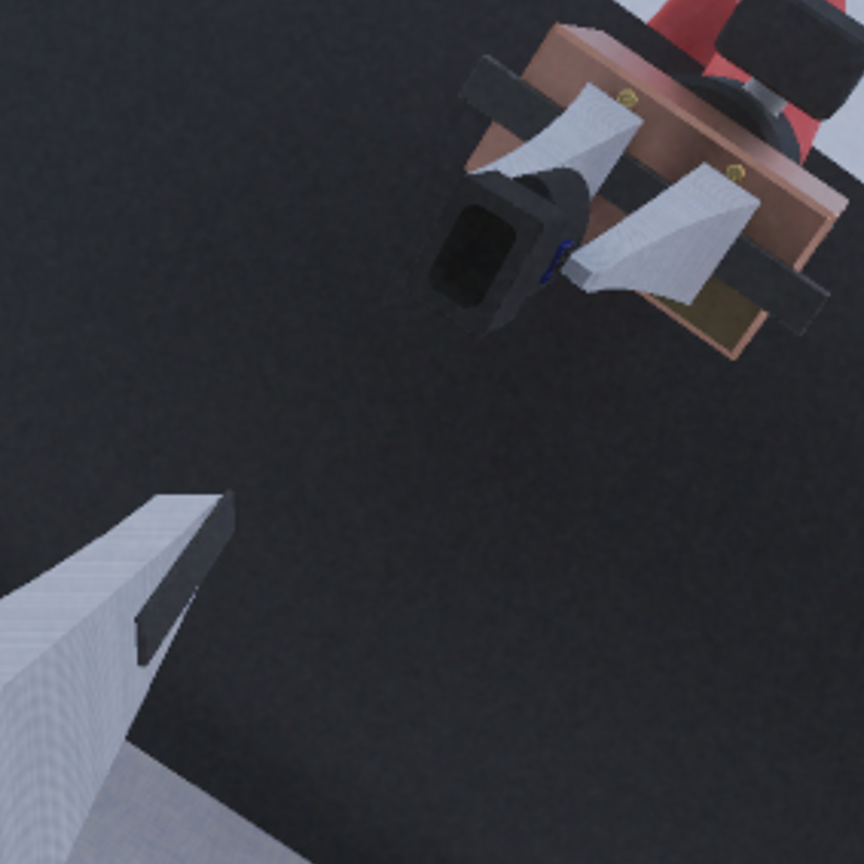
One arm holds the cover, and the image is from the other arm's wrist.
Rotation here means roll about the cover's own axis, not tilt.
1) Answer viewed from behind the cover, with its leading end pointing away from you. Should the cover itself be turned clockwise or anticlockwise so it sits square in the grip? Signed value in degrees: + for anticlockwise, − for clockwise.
+4
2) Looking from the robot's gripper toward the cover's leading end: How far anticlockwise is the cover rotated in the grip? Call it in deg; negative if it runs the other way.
-4
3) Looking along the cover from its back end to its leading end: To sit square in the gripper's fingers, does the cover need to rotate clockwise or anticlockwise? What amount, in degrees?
4 degrees anticlockwise
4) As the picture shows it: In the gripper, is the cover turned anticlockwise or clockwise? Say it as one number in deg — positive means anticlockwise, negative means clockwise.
+4
